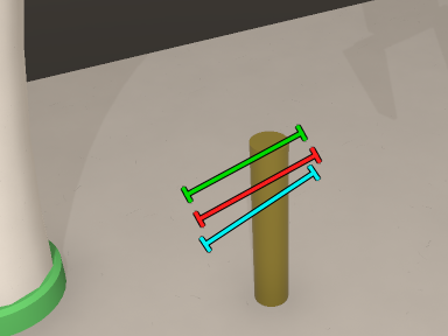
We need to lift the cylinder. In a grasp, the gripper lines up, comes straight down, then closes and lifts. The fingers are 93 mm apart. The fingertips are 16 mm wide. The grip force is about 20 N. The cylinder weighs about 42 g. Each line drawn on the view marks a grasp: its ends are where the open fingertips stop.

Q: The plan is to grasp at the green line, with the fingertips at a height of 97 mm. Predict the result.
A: It slips out as the fingers close.
